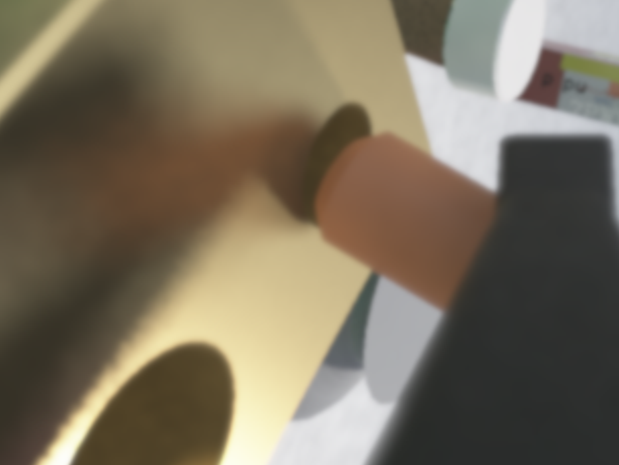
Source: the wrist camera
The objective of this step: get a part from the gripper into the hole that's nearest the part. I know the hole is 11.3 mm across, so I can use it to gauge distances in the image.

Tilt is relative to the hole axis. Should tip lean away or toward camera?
away
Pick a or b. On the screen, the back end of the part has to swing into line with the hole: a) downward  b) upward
b
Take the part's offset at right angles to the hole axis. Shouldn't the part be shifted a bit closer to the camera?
No
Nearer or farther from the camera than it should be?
nearer
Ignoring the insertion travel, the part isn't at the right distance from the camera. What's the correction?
Move it farther from the camera.
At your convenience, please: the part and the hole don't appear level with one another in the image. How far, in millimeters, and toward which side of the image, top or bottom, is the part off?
Toward the bottom, 0.9 mm
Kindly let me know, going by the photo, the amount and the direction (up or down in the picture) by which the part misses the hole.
Down, 0.9 mm
